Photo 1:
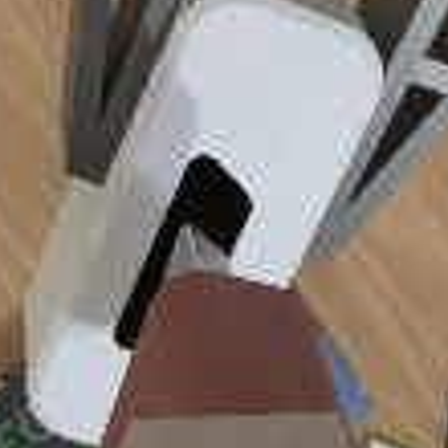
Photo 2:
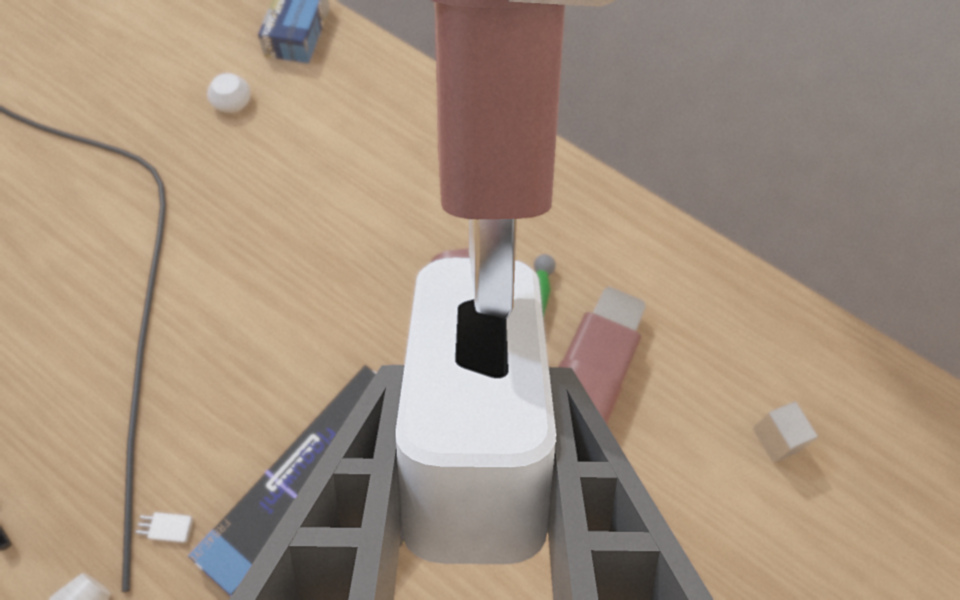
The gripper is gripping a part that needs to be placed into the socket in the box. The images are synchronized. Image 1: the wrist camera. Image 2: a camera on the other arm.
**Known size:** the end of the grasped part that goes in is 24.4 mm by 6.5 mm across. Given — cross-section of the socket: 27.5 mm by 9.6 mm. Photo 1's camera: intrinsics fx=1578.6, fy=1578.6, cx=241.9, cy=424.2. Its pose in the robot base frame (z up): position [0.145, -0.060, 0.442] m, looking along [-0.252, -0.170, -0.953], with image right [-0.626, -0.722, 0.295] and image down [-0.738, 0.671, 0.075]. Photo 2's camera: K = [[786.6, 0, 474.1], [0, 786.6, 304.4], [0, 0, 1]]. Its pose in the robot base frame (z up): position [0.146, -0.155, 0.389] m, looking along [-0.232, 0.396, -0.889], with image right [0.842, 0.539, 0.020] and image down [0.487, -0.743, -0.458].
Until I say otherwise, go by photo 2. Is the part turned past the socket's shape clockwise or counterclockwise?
counterclockwise
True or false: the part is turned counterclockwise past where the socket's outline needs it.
True
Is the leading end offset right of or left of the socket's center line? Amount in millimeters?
1.2 mm right
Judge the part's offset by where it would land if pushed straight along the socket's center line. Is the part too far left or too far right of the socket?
right
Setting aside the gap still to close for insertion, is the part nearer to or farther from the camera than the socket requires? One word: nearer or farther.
farther
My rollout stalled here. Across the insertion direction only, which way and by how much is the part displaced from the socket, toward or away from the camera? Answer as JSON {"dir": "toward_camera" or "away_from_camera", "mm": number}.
{"dir": "away_from_camera", "mm": 2.4}
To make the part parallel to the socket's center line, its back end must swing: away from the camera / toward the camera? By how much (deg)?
0 degrees
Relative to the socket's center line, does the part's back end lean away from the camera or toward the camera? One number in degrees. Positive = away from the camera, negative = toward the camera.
0
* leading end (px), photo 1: (176, 309)
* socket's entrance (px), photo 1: (186, 262)
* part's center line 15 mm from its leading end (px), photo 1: (189, 376)
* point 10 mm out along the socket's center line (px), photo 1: (194, 302)
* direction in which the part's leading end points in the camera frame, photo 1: [-0.13, -0.55, 0.83]
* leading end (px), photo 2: (488, 287)
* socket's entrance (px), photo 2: (481, 332)
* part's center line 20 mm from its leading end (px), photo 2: (490, 186)
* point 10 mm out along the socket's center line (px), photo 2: (482, 286)
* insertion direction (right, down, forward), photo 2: [-0.01, 0.84, 0.54]
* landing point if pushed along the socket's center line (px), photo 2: (488, 325)
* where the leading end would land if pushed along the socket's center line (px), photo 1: (169, 275)
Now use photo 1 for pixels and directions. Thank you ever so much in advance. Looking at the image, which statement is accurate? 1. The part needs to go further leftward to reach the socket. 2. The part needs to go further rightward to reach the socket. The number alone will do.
2
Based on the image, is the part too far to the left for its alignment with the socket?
Yes
